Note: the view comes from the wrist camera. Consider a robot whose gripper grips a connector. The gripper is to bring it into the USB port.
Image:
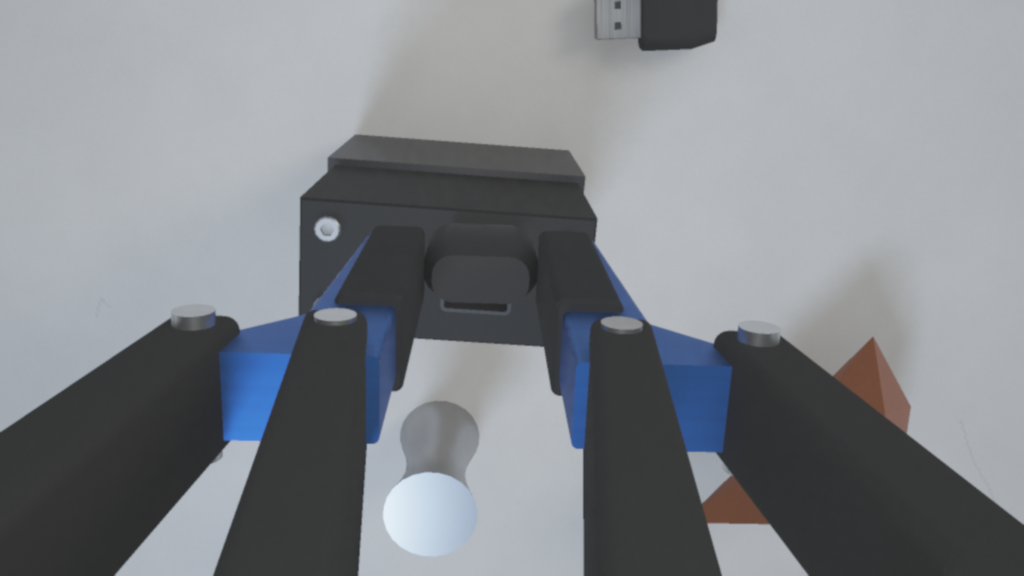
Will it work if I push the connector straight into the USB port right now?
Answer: Not yet. Turn the connector 2° clockwise, as seen from its back end. Shift the connector 1.3 mm left and 12.6 mm down in the image. Then slide it straight in.
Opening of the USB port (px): [476, 298]
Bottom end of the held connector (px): [481, 235]
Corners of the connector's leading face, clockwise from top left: [450, 222], [513, 224], [512, 247], [450, 245]
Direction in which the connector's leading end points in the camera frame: [-0.02, -0.28, 0.96]
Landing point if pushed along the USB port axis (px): [481, 235]
